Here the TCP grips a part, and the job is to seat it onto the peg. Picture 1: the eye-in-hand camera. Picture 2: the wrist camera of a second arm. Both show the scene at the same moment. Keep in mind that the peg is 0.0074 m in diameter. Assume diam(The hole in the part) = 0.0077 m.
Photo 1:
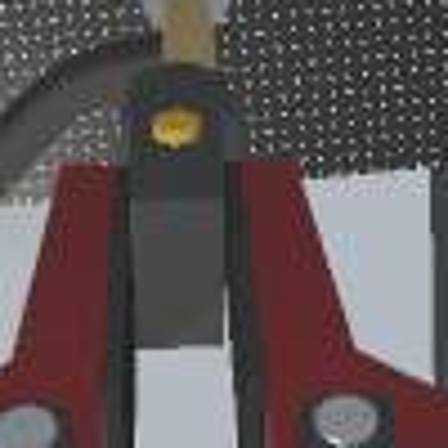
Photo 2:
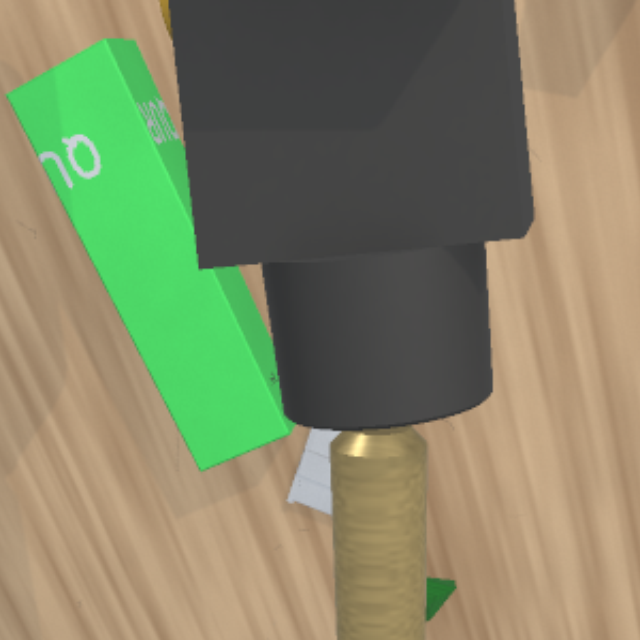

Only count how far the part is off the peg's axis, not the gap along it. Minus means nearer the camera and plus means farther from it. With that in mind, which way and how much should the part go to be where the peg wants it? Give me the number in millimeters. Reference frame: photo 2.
+2 mm
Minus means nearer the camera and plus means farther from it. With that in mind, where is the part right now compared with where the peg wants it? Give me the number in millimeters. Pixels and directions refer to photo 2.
-2 mm
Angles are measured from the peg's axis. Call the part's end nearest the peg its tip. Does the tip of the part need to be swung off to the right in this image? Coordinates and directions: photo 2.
No.
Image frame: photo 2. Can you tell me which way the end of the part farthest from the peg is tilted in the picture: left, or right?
Left
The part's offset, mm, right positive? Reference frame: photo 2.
1 mm
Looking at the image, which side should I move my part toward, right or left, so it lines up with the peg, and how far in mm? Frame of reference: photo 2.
Left, 1 mm
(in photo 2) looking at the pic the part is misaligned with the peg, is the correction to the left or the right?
to the left
